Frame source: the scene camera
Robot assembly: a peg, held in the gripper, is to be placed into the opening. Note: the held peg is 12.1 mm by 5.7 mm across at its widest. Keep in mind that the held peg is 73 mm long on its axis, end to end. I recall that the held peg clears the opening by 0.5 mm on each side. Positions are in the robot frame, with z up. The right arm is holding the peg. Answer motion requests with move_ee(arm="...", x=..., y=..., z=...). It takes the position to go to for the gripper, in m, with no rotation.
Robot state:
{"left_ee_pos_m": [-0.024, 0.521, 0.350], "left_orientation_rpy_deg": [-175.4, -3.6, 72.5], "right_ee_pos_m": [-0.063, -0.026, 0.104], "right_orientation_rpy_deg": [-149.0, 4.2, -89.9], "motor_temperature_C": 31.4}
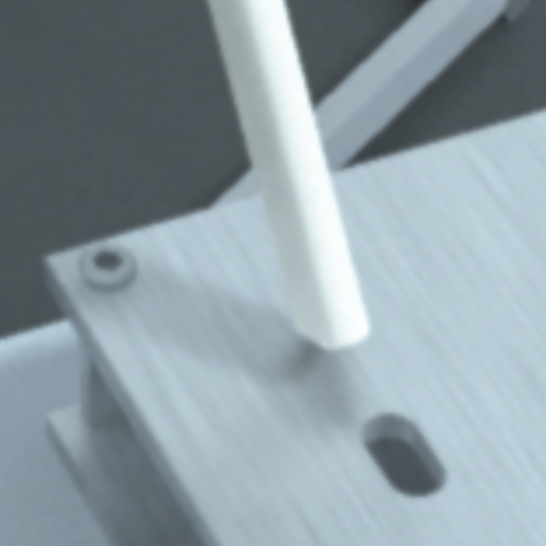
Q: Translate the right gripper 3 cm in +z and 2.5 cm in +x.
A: move_ee(arm="right", x=-0.038, y=-0.026, z=0.134)
